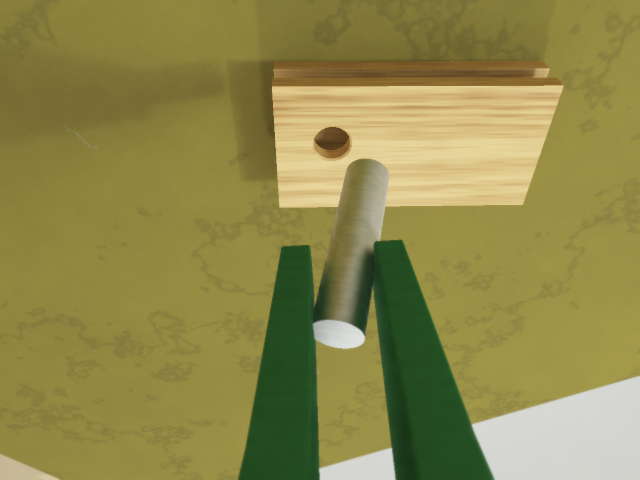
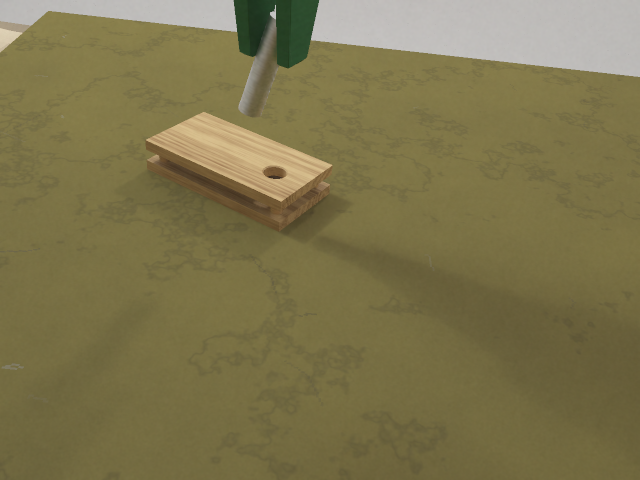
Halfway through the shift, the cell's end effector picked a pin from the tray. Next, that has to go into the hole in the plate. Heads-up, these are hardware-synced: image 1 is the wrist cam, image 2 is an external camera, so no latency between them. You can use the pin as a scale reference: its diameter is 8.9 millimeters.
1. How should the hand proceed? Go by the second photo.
Tilt the pin's rear end 15 degrees left, pivoting on its leading end. Shift the pin 11 mm right and 5 mm away from the camera. Then slide it straight in.
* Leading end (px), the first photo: [367, 174]
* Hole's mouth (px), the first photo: [331, 144]
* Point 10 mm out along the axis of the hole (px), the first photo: [333, 166]
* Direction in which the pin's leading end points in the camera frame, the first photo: [0.18, -0.77, 0.62]
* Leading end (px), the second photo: [249, 111]
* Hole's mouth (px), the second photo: [275, 172]
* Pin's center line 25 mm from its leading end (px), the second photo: [271, 49]
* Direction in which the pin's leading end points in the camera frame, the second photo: [-0.36, 0.76, 0.55]
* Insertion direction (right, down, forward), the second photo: [-0.10, 0.80, 0.59]
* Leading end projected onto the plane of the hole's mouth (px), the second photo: [247, 177]
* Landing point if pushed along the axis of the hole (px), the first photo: [356, 106]
